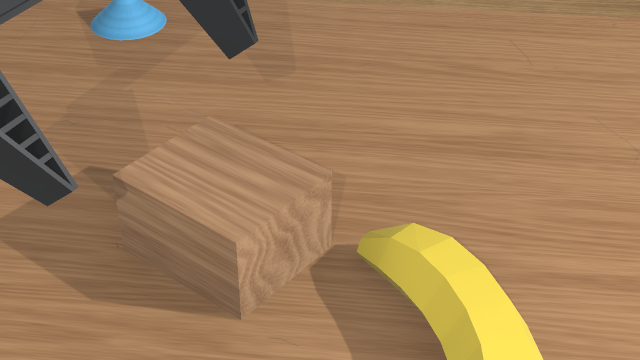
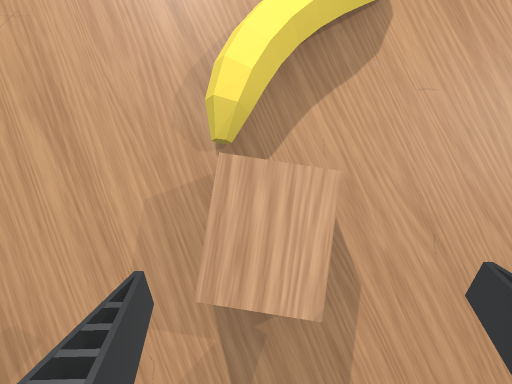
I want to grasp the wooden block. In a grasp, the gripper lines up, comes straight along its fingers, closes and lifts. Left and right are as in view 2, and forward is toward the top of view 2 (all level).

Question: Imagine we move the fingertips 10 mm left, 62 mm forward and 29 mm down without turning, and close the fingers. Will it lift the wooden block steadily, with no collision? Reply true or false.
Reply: false

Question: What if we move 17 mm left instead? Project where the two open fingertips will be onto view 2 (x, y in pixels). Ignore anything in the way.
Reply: [96, 287] and [421, 279]

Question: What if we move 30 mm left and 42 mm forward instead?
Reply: [64, 158] and [375, 150]

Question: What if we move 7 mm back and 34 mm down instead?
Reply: [175, 289] and [420, 283]

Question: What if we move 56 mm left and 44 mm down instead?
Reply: [61, 268] and [287, 262]

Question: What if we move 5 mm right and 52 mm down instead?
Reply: [194, 266] and [409, 260]

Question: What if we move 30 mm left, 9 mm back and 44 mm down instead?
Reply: [115, 288] and [342, 282]

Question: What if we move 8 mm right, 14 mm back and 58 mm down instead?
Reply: [203, 293] and [410, 288]
